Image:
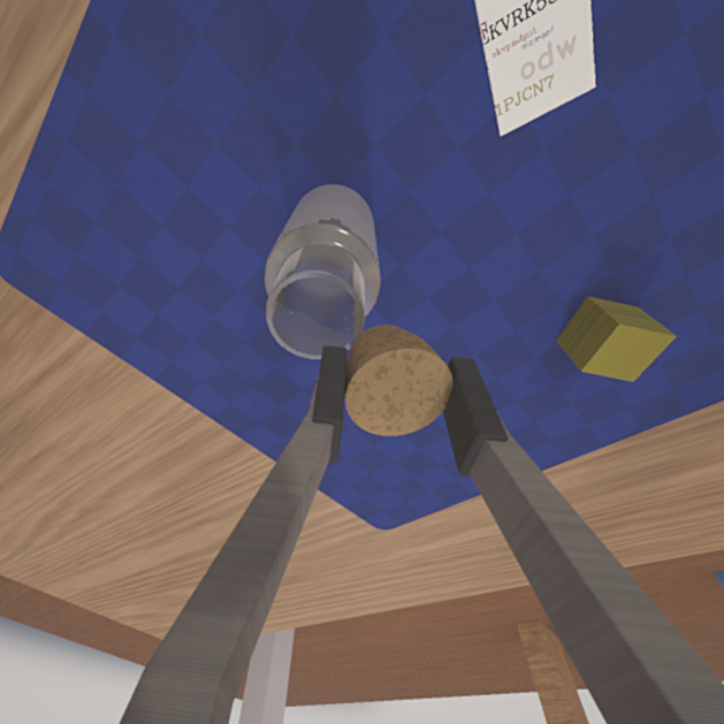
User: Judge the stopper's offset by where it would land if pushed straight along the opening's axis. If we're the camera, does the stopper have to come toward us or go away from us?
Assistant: toward us

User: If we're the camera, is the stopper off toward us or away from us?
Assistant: away from us

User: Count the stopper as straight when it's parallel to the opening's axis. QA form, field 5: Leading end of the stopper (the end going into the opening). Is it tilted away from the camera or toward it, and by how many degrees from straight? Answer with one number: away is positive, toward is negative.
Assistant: 4.5°

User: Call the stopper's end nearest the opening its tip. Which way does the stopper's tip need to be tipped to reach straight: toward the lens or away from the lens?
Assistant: Toward the lens, by 4.5°.

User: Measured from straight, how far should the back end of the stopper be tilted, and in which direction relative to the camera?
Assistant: 4.5°, away from the camera

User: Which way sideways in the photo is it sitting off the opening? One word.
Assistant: right

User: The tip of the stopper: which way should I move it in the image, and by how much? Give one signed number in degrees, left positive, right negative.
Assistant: -8.8°

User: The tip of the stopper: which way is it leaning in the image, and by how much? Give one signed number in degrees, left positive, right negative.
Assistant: 8.8°

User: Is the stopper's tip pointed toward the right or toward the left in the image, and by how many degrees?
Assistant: Toward the left, 8.8°
